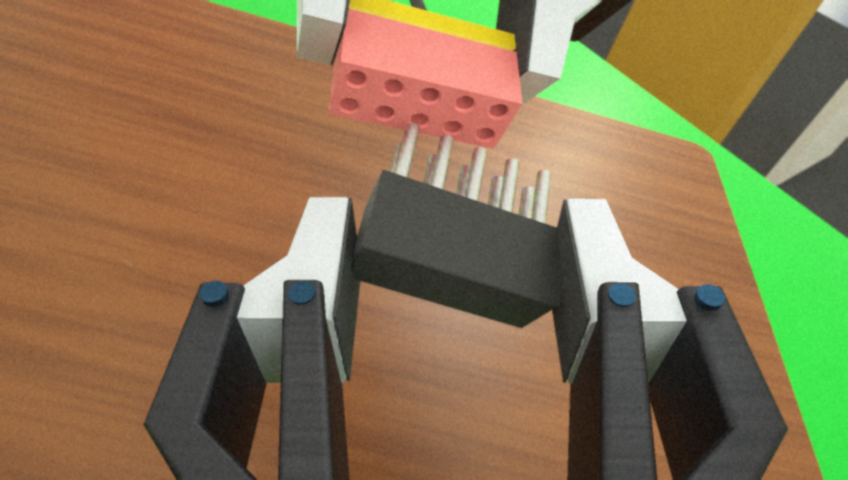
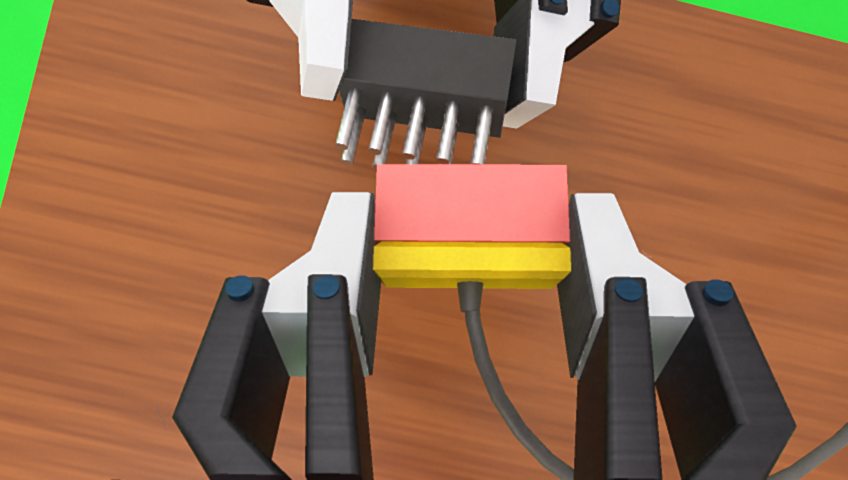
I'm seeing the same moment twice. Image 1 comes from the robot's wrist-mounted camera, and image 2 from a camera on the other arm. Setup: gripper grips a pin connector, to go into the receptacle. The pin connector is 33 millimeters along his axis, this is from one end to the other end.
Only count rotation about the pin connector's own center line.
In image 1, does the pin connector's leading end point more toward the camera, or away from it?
away
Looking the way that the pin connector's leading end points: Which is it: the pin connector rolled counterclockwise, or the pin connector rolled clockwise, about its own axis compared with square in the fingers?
clockwise
